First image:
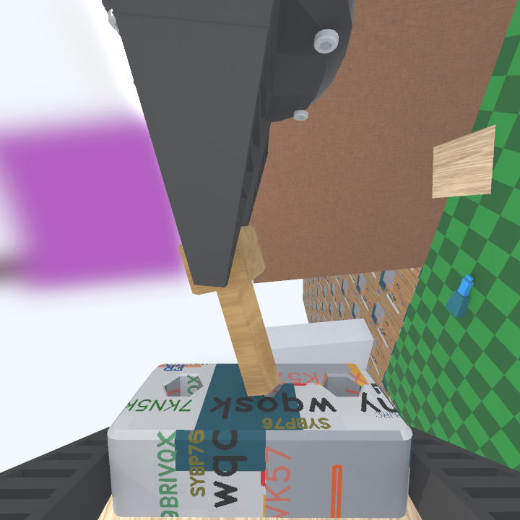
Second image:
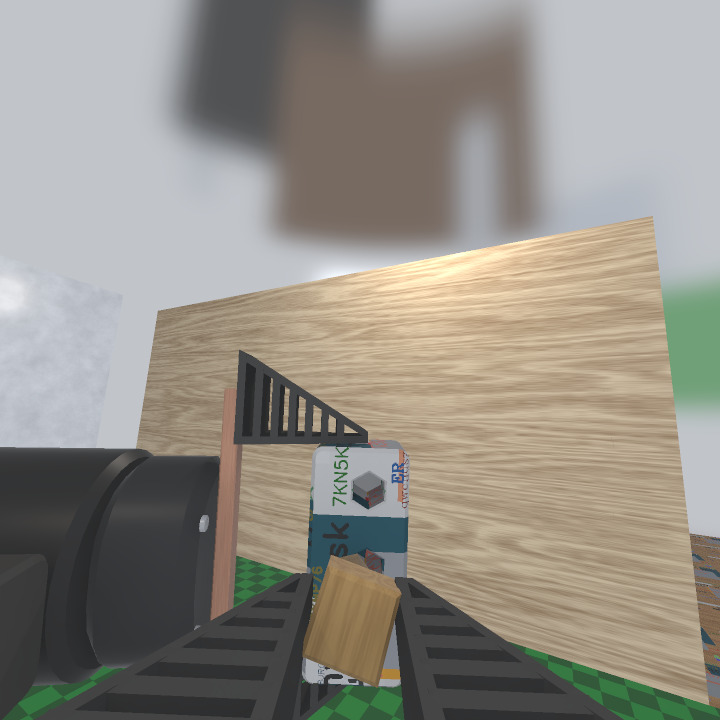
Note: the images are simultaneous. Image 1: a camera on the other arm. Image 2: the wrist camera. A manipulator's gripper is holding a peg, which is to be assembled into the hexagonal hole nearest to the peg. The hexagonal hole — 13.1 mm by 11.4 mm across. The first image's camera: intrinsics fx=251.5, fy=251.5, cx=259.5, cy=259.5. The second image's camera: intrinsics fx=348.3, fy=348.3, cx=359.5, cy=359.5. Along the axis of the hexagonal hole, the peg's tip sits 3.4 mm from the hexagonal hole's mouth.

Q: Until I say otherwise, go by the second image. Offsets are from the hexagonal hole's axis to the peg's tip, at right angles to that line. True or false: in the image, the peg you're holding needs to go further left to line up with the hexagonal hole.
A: False
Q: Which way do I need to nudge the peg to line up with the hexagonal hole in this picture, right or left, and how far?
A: Right, 5 mm
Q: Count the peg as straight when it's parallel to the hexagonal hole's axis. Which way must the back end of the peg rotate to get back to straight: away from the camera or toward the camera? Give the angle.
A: Away from the camera, 15°
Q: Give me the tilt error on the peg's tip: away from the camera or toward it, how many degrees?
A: Away from the camera, 15°
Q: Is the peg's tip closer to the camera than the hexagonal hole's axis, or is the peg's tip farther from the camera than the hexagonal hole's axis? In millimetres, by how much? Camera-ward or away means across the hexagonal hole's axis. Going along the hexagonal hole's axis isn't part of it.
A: 0 mm
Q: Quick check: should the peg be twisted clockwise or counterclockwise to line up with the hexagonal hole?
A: counterclockwise
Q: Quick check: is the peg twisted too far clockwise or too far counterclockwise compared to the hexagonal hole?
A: clockwise
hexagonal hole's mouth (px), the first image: (262, 384)
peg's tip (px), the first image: (262, 384)
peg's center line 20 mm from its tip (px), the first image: (244, 324)
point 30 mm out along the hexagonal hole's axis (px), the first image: (262, 296)
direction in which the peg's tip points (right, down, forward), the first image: [0.27, 0.96, 0.09]
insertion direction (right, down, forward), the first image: [0.00, 0.99, 0.12]
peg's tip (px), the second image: (351, 572)
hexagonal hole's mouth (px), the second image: (365, 569)
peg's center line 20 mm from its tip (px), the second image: (351, 588)
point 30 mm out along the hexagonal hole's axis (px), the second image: (367, 627)
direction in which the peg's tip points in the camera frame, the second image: [-0.02, 0.35, 0.94]
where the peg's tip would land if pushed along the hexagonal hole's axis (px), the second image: (351, 567)
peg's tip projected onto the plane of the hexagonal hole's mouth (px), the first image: (262, 394)
